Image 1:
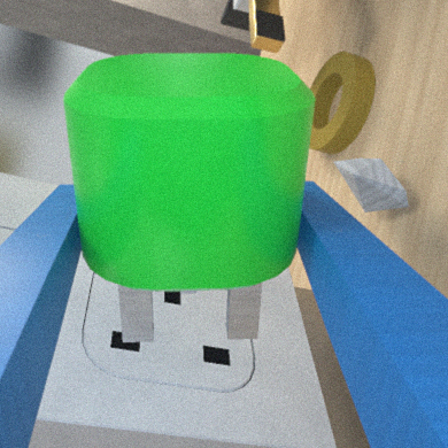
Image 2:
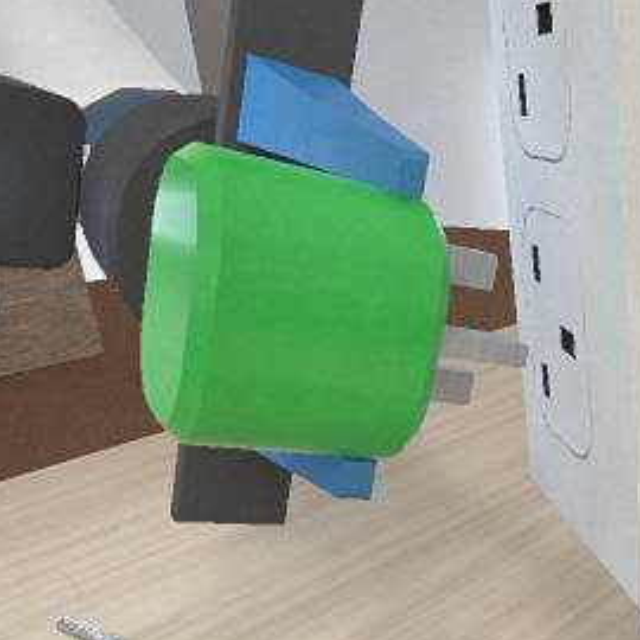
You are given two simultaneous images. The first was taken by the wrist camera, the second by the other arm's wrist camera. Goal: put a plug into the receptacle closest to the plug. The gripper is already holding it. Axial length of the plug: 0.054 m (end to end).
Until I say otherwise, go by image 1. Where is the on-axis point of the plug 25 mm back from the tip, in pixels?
(188, 211)

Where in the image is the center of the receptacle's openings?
(172, 314)

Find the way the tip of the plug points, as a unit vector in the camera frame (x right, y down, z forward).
[0.00, 0.90, 0.43]

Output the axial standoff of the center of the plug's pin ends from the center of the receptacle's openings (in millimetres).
9 mm

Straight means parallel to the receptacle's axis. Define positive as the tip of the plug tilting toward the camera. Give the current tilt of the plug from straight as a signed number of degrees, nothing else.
4

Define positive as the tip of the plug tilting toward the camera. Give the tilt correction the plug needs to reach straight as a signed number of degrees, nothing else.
-4

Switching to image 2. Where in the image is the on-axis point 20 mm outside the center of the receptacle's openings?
(443, 345)

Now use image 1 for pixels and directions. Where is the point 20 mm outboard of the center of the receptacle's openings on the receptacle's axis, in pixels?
(197, 260)

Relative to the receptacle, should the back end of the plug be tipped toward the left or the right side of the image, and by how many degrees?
Toward the right side, 20 degrees

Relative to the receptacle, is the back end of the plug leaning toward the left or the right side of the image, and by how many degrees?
Toward the left side, 20 degrees

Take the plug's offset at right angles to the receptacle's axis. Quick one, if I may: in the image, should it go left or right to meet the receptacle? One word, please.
left

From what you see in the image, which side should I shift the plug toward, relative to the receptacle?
The left

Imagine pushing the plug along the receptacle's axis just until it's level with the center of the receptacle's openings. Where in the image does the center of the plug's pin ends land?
(177, 327)

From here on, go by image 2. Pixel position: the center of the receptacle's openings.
(555, 333)

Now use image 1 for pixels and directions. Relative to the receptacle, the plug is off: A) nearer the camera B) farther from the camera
A

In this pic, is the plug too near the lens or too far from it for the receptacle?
Too near

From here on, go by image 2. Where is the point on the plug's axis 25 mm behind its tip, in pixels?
(363, 320)

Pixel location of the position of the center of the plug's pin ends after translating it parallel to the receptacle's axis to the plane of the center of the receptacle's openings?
(550, 336)

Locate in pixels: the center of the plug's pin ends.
(501, 342)

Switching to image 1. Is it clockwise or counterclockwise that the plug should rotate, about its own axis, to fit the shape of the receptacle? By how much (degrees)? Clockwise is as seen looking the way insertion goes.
counterclockwise, 1°

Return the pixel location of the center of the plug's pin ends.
(188, 304)

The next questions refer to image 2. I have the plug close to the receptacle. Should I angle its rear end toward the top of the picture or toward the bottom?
Bottom

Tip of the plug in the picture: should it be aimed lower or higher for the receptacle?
higher

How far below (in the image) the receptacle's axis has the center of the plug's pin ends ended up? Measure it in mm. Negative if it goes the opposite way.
1
